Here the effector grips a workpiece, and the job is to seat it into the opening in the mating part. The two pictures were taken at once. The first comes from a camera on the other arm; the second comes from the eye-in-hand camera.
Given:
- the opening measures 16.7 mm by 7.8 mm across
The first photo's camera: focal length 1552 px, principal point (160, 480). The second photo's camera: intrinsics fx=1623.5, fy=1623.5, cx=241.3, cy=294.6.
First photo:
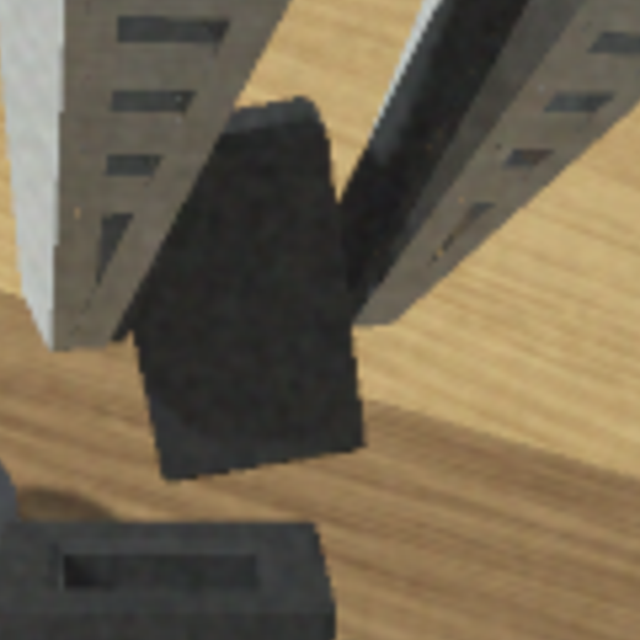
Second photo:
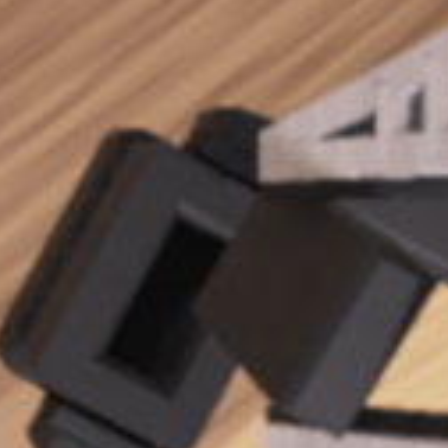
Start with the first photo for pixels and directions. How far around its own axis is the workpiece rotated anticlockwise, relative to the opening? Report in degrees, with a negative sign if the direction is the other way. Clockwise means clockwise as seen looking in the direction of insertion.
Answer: 1
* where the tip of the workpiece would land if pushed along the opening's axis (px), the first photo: (258, 575)
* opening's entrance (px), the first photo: (159, 563)
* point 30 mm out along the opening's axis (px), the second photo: (254, 337)
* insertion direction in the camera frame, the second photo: [-0.26, -0.10, 0.96]
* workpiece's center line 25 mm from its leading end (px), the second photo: (354, 339)
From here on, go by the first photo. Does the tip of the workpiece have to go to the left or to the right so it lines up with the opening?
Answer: left
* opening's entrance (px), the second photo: (174, 301)
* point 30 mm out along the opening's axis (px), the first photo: (159, 205)
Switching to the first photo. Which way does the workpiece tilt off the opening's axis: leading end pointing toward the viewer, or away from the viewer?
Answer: away
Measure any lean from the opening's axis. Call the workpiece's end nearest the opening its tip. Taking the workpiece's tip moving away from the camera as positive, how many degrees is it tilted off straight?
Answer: 9°
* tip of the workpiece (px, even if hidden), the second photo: (260, 250)
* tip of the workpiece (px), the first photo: (261, 450)
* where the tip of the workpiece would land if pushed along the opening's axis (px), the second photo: (231, 243)
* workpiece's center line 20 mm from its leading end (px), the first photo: (223, 215)
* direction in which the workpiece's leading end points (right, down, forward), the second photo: [-0.30, -0.32, 0.90]
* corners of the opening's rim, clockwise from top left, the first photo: (62, 544), (257, 544), (262, 583), (57, 583)
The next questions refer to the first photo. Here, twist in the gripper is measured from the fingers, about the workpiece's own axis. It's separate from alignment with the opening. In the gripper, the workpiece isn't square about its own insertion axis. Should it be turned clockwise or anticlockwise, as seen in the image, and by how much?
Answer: anticlockwise, 27°
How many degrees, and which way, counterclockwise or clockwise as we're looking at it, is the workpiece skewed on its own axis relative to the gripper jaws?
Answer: 27 degrees clockwise
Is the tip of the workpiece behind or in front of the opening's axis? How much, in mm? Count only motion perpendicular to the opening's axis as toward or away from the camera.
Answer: in front, 2.0 mm
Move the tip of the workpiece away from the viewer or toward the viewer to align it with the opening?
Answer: away
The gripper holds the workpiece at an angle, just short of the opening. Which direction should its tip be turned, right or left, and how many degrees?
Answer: Left, 10 degrees
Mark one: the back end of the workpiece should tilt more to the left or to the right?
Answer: right
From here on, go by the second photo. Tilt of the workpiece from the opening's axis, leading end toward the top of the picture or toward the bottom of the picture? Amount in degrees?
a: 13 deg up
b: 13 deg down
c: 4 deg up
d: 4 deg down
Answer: a
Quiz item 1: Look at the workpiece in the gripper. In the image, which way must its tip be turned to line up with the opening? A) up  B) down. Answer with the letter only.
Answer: B
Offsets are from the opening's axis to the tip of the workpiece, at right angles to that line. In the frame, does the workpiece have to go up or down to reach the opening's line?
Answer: It has to go down in the frame.
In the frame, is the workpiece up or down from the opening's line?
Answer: It's up from the line in the frame.
